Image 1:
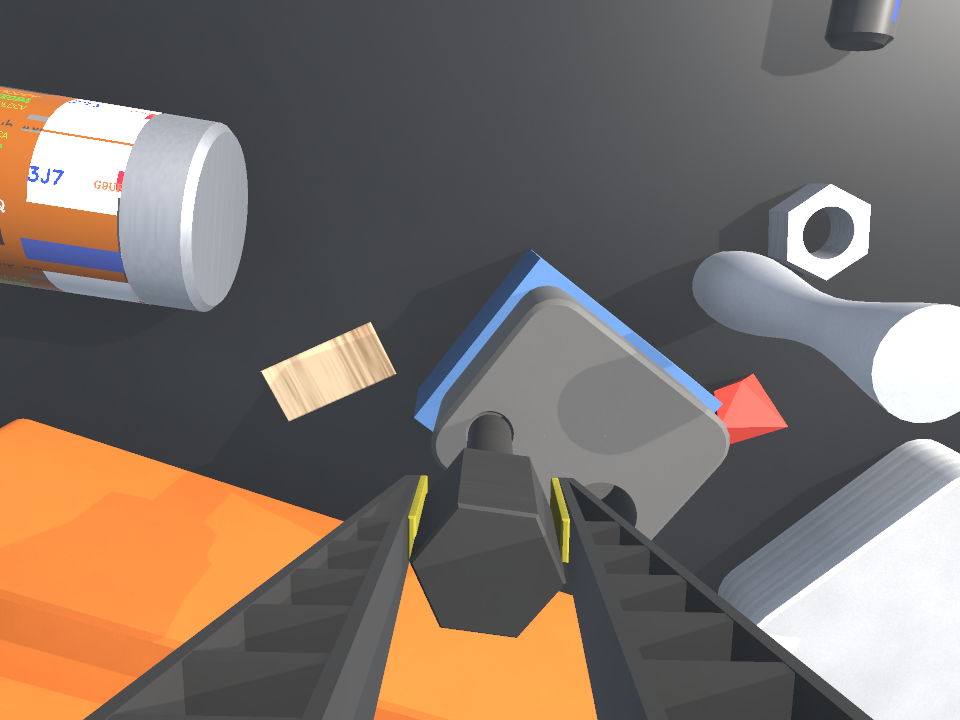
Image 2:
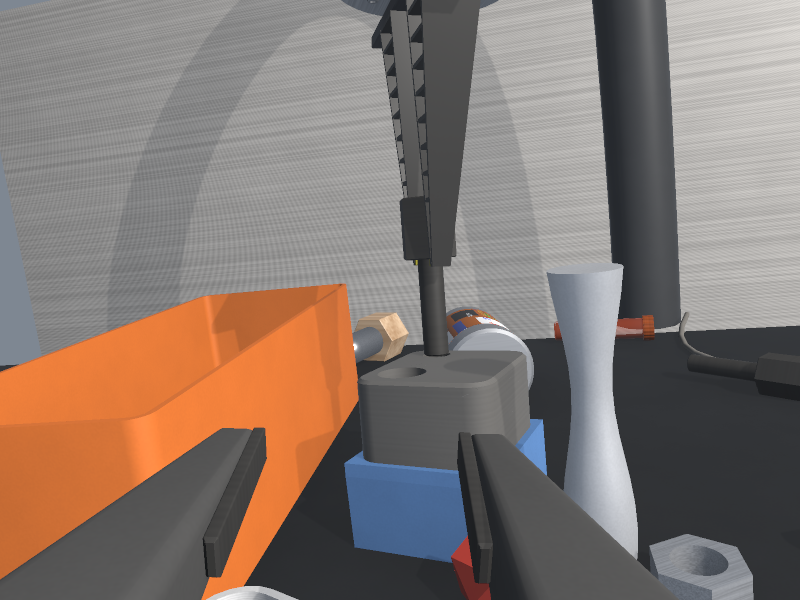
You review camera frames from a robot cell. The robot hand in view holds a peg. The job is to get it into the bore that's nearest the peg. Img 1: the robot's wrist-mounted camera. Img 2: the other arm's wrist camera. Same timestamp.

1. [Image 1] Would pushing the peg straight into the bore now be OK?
Yes. It's lined up and straight, so slide it straight in.
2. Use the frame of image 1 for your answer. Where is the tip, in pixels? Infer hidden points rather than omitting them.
(489, 434)
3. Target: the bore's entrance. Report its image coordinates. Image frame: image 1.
(489, 434)
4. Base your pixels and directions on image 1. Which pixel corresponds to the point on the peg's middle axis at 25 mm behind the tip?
(489, 470)
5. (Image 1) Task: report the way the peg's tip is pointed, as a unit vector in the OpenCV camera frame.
[0.02, -0.21, 0.98]
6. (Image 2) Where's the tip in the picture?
(436, 354)
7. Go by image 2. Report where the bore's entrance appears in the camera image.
(436, 354)
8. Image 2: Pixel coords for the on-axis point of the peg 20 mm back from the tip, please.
(433, 309)
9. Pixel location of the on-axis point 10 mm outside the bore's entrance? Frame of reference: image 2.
(435, 332)
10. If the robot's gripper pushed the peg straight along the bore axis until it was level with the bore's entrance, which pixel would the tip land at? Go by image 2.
(436, 354)
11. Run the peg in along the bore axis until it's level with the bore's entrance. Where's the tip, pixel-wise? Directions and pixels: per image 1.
(489, 434)
